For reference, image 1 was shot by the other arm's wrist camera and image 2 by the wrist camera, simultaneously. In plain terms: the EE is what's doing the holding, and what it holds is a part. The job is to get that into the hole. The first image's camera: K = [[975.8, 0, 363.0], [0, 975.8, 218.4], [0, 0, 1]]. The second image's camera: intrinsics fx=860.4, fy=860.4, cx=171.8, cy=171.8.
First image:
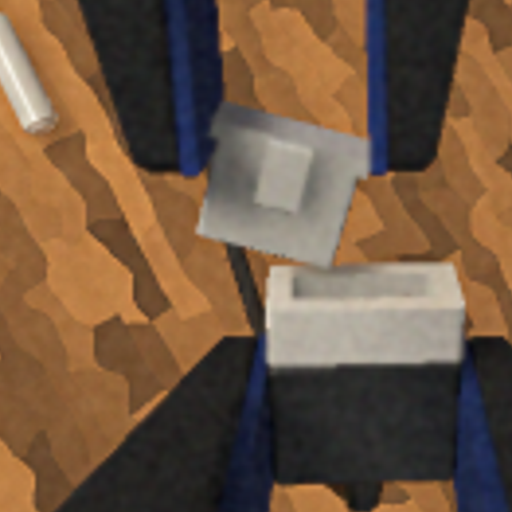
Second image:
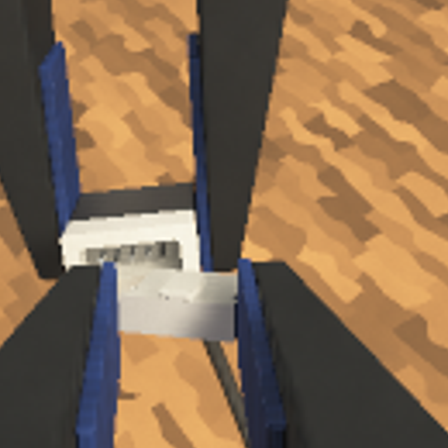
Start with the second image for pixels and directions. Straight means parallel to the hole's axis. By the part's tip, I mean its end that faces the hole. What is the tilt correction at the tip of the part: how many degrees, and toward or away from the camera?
3.0° toward the camera
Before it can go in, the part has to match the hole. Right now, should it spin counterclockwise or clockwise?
counterclockwise
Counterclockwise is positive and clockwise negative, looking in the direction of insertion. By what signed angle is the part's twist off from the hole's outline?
-5.2°
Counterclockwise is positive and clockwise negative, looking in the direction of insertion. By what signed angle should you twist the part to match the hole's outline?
+5.2°
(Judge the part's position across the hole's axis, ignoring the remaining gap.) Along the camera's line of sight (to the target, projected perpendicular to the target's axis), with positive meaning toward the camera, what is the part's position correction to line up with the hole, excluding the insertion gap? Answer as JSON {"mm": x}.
{"mm": 1.6}
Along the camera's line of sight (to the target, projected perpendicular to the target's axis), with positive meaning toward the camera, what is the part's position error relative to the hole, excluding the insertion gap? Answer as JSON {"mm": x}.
{"mm": -1.6}
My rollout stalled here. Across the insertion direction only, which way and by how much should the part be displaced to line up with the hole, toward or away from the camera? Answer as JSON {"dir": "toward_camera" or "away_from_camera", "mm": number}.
{"dir": "toward_camera", "mm": 1.6}
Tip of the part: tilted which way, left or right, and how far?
15.5° to the right
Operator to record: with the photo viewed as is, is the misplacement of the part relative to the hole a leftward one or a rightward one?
Rightward
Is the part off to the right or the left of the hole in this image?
The right
